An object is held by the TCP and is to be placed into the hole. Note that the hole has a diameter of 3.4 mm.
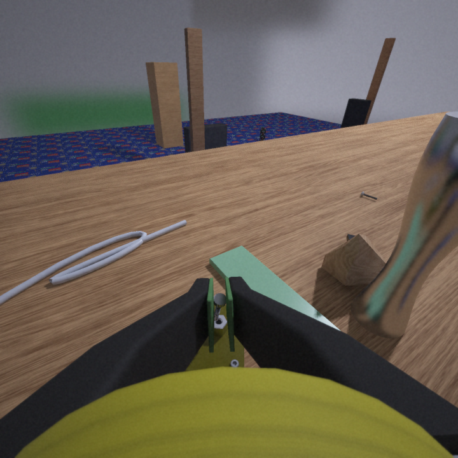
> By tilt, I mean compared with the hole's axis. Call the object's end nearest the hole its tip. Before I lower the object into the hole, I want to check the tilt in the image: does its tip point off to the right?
No
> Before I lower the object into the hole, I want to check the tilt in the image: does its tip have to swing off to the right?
Yes
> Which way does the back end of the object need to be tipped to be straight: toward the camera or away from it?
The back end needs to be tipped away from the camera.
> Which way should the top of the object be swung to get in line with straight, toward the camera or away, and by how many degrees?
Away from the camera, 10°
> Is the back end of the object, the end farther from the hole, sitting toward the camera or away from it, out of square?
Toward the camera
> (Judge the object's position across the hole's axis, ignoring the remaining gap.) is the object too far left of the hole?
yes
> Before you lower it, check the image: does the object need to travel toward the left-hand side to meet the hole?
No
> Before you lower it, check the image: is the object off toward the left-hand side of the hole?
Yes
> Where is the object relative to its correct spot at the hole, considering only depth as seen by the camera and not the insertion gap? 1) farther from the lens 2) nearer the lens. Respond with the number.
2
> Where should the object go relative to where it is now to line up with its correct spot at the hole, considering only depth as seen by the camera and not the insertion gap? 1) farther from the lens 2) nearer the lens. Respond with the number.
1
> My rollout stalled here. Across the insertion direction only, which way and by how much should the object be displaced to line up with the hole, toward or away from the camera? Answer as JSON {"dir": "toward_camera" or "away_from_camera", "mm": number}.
{"dir": "away_from_camera", "mm": 2.8}
